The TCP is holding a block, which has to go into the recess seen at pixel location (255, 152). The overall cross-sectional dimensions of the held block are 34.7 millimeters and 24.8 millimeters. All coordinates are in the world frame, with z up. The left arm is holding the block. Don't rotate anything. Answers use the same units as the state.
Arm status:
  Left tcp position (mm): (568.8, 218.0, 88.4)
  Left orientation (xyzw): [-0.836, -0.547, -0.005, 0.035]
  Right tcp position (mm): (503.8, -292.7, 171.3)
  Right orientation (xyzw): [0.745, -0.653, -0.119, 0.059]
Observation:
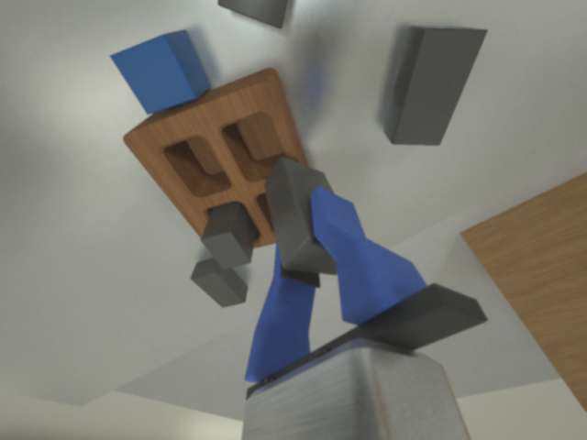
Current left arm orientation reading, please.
[-0.836, -0.547, -0.005, 0.035]
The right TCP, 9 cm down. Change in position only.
(0.0, 0.0, -90.0)
